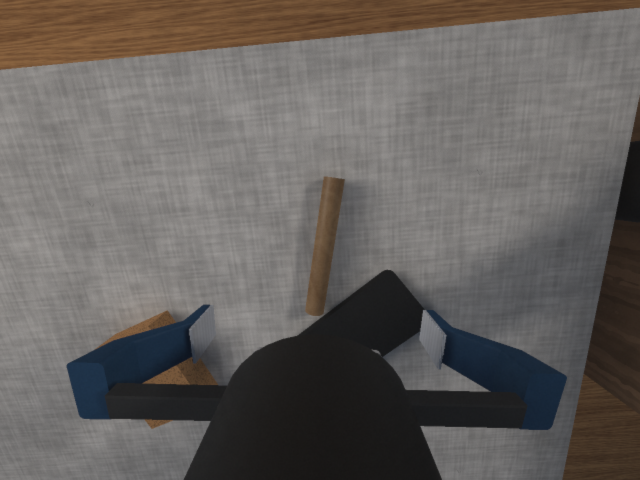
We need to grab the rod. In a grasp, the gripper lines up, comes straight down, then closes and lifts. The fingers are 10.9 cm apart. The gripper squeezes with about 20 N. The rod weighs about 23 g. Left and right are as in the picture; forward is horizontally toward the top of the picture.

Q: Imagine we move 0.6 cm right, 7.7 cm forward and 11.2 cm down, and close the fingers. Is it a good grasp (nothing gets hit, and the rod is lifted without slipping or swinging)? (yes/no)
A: yes

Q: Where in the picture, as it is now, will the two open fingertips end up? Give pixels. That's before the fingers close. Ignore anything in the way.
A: (265, 175) and (385, 178)

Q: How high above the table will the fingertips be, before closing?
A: 0.8 cm
